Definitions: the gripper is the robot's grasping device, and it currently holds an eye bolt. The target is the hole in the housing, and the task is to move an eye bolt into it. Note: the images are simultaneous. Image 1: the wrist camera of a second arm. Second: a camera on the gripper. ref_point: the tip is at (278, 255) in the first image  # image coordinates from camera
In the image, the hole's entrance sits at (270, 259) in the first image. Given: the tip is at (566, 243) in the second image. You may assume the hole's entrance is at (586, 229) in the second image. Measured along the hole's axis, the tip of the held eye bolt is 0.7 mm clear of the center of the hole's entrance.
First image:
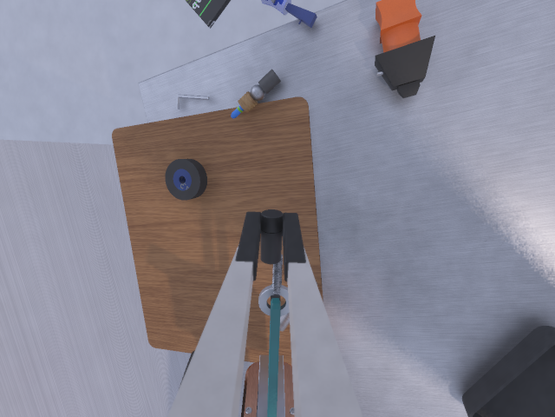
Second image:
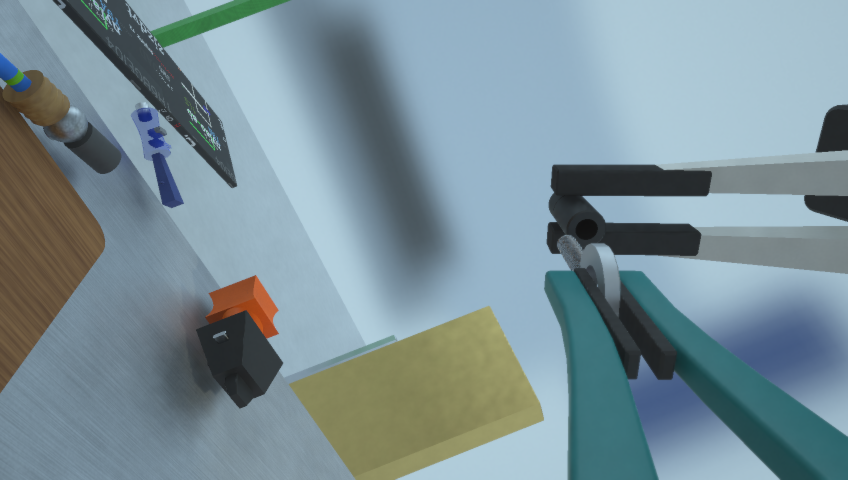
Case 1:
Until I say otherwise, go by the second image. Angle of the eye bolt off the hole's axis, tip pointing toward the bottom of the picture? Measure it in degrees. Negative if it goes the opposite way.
0.0
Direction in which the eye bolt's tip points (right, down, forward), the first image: [0.03, -0.93, -0.36]
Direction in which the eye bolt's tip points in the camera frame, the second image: [0.03, -0.34, 0.94]
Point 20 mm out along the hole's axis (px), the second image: (610, 258)
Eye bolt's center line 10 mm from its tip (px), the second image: (576, 258)
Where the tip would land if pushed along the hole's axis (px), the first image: (278, 254)

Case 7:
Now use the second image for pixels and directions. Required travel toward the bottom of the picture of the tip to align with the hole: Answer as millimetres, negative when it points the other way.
-3.6

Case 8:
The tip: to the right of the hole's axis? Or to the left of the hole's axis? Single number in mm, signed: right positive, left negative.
-4.8
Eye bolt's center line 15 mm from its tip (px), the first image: (277, 280)
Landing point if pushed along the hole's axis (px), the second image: (565, 242)

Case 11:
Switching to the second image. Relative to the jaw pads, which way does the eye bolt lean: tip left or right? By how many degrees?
0.0 degrees

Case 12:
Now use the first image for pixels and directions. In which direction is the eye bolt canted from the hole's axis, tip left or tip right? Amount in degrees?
0.0 degrees
